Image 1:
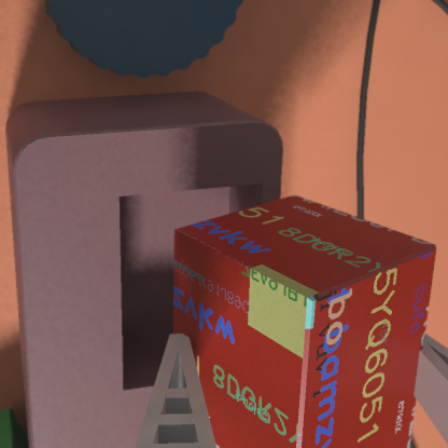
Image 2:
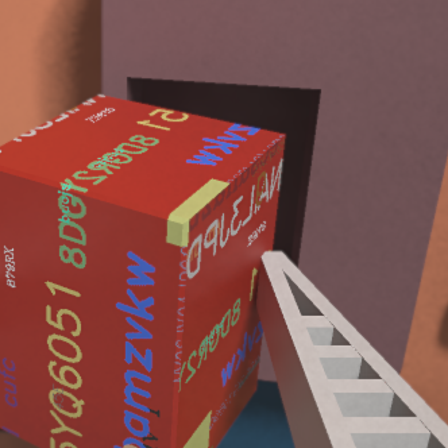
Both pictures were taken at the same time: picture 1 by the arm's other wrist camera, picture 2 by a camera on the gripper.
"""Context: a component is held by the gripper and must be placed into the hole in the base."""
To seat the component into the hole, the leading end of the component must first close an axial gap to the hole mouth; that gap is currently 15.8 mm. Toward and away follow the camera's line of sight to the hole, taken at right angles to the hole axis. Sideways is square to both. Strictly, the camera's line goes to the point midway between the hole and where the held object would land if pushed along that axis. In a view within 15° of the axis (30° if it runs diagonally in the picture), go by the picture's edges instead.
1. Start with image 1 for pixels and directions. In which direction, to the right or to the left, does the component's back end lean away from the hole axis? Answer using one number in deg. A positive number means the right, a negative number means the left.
+17.4
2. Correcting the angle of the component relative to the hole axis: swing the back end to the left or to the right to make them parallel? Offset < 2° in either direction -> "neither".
left
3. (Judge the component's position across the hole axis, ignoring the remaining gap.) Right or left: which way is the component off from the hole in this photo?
It's off to the right.
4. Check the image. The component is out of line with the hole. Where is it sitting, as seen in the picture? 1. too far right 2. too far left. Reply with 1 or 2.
1
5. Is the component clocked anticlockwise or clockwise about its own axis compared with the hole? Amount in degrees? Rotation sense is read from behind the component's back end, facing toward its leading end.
0.0°
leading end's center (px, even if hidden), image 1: [232, 316]
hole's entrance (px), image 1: [191, 289]
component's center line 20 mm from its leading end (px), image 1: [296, 355]
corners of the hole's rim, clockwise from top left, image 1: [119, 196], [262, 183], [254, 371], [123, 390]
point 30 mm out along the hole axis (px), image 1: [234, 352]
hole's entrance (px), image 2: [213, 207]
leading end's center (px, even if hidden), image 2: [181, 243]
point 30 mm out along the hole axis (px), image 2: [201, 284]
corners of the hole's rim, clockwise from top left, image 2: [126, 77], [321, 89], [290, 325], [123, 306]
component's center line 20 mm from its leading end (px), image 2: [129, 291]
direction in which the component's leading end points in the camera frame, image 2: [0.54, -0.37, 0.76]
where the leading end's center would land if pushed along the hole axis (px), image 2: [188, 206]
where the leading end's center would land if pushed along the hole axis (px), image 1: [209, 286]
